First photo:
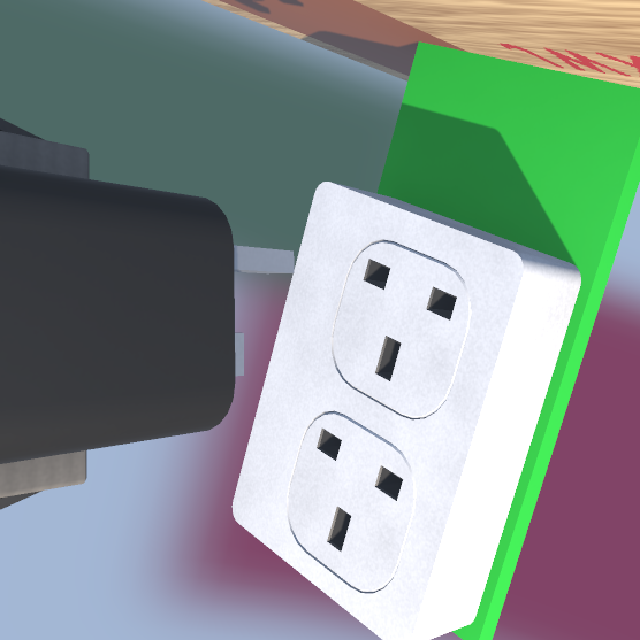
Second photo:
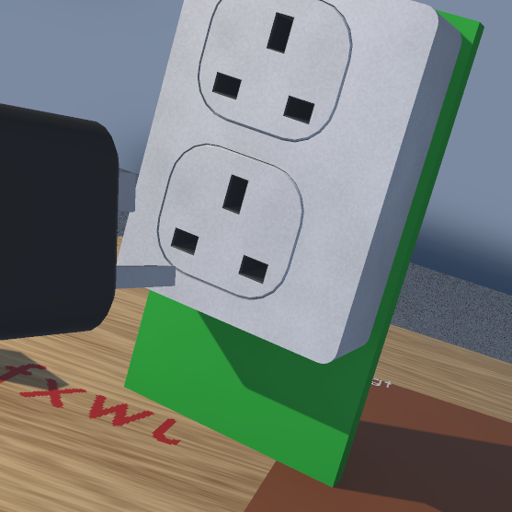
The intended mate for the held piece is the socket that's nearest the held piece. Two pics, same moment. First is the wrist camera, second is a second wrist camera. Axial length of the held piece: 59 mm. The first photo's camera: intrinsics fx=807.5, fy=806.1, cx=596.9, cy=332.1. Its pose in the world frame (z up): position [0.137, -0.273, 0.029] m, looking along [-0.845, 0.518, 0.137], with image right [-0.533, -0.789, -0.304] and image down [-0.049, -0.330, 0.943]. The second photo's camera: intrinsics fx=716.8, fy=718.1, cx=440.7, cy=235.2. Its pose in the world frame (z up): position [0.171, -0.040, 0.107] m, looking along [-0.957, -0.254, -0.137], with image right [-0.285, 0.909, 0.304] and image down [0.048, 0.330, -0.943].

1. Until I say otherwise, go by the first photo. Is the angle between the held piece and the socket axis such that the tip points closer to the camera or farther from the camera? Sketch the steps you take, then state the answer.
If it were straight, the held piece would be seen about 56° from end-on
It's seen about 46° from end-on
Its tail end leans 56 - 46 = 10° closer to the camera, so its tip points farther from the camera
Final answer: Farther
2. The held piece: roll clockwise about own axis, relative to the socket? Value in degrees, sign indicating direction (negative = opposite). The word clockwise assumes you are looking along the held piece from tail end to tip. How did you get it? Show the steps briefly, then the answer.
Across its tip, its midline runs from (237, 253) to (238, 374)
Matched to the socket, that would run from (252, 256) to (223, 371)
So it's rolled about 19° counterclockwise
Final answer: -19
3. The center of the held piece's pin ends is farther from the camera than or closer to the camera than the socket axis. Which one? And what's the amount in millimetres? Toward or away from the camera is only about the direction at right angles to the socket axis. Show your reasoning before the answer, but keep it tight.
The first photo: tip at (237, 314), socket at (396, 327)
The second photo: tip at (129, 228), socket at (227, 221)
Let g be the gap along the axis, d the offset away from the first photo's camera, and s the offset downward in the first photo
s ≈ -0.3 mm
In the first photo it looks 29.3 mm out along the axis: 0.72 g + 0.69 d = 29.3
In the second photo it looks 20.0 mm out along the axis: 0.55 g - 0.83 d - 0.08 s = 20.0
Solving: g = 39.0 mm, d = 1.8 mm
Final answer: Farther, 1.8 mm
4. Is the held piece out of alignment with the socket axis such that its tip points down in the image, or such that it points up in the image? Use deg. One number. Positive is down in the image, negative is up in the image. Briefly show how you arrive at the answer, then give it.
Tip at (237, 314)
30 mm back along its center line: (84, 314)
If it were straight, that would be at (64, 301)
The difference has a component of 11.6 px down in the image
At about 6.39 px/mm, that's 11.6 / 6.39 = 1.8 mm
Its tail end leans asin(1.8 / 30) = 3° that way, so its tip points up in the image
Final answer: -3
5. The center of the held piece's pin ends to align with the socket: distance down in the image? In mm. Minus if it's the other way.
+0.3
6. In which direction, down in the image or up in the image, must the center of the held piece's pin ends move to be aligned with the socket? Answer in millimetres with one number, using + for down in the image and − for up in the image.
+0.3
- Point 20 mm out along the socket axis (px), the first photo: (325, 322)
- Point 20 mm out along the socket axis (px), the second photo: (179, 223)
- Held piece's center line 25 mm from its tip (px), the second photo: (13, 224)
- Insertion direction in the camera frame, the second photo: [0.29, -0.05, 0.96]
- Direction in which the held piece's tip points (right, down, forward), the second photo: [0.45, 0.02, 0.89]
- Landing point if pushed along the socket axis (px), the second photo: (233, 223)
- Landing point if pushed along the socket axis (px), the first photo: (391, 325)
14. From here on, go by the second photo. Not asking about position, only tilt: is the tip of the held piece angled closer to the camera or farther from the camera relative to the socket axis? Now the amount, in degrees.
Closer, 10°
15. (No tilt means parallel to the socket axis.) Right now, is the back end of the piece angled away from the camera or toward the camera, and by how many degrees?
Away from the camera, 10 degrees
